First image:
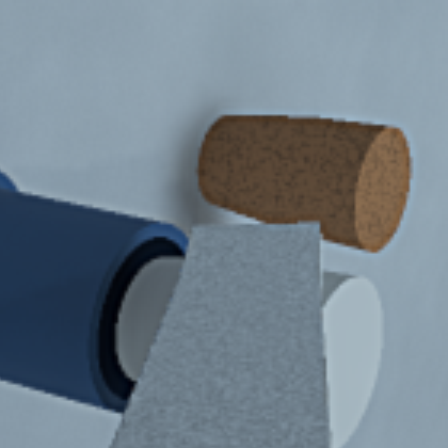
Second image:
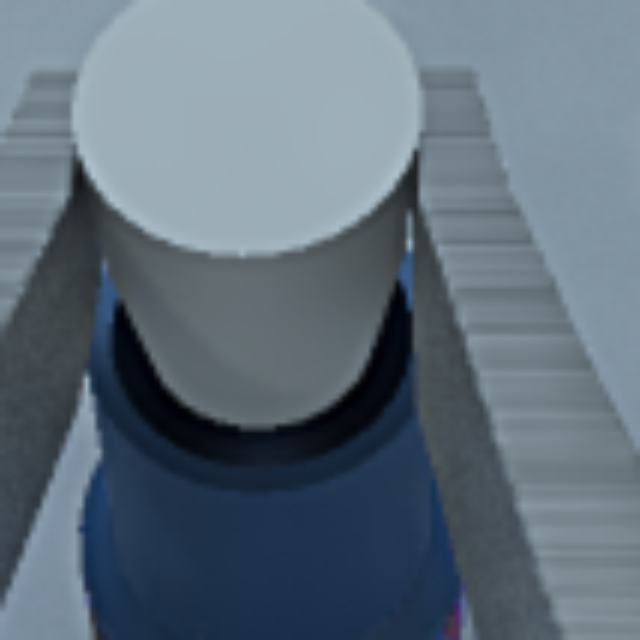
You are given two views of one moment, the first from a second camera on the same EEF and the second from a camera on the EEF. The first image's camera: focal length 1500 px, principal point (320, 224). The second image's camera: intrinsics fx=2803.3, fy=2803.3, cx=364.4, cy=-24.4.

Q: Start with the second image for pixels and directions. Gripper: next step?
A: It's lined up and straight, so slide it straight in.
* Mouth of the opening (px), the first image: (147, 318)
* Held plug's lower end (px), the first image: (153, 319)
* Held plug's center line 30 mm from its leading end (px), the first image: (341, 365)
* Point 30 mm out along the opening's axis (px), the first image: (334, 365)
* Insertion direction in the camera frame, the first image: [-0.88, -0.18, 0.44]
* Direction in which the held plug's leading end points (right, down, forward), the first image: [-0.88, -0.18, 0.44]
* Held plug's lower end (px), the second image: (260, 324)
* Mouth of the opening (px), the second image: (262, 331)
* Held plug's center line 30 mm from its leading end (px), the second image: (247, 106)
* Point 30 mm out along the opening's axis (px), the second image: (249, 115)
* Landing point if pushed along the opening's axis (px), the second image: (260, 331)
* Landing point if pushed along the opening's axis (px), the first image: (147, 318)

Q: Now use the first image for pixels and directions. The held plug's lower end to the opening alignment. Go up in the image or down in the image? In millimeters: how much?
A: Down, 0.1 mm
